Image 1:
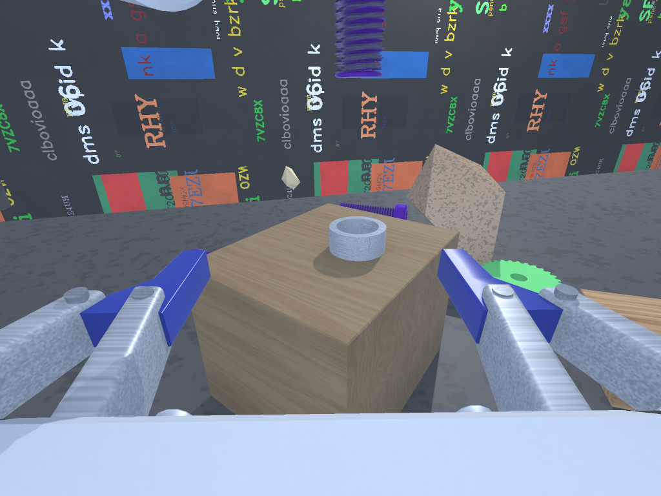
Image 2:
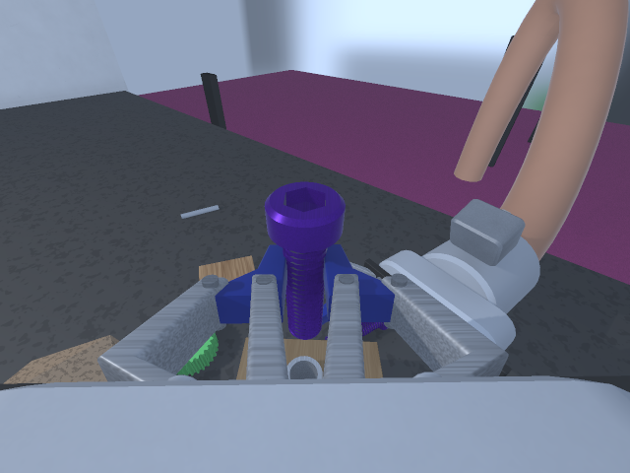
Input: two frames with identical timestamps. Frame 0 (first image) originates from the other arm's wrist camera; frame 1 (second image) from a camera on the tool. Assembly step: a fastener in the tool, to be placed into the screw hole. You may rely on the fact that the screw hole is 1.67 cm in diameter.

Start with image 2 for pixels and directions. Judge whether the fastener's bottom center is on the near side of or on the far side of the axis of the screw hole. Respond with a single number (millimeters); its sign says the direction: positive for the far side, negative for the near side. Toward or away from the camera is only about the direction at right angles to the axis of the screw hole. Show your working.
Image 2: bottom at (305, 325), screw hole at (303, 374)
Image 1: bottom at (358, 77), screw hole at (357, 225)
Let g be the gap along the axis, d the offset away from image 2's camera, and s the offset to the right in image 2
s ≈ 1.0 mm
In image 2 it looks 20.5 mm out along the axis: 0.4 g + 0.91 d - 0.01 s = 20.5
In image 1 it looks 48.0 mm out along the axis: 0.93 g - 0.17 d - 0.32 s = 48.0
Solving: g = 51.9 mm, d = -0.3 mm
=> -0.3

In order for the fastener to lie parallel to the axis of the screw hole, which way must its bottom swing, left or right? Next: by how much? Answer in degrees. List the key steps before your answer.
Bottom at (305, 325)
50 mm back along its center line: (305, 243)
If it were straight, that would be at (304, 243)
The difference has a component of 0.3 px right
At about 2.88 px/mm, that's 0.3 / 2.88 = 0.1 mm
Its back end leans asin(0.1 / 50) = 0° that way
=> 0 degrees

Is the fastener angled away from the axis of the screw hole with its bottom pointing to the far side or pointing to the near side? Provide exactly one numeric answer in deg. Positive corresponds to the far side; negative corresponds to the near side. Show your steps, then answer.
If it were straight, the fastener would be seen about 33° from end-on
It's seen about 33° from end-on
Its back end leans 33 - 33 = 0°
=> 0
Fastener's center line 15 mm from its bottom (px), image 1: (360, 21)
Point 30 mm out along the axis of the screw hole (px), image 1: (359, 146)
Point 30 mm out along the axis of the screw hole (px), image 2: (303, 348)
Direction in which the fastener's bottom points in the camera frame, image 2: [-0.01, 0.76, 0.65]
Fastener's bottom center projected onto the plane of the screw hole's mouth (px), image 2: (305, 374)
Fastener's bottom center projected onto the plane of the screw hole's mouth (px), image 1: (355, 226)

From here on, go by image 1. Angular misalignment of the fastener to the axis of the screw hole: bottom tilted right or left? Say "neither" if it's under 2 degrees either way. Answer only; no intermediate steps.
neither
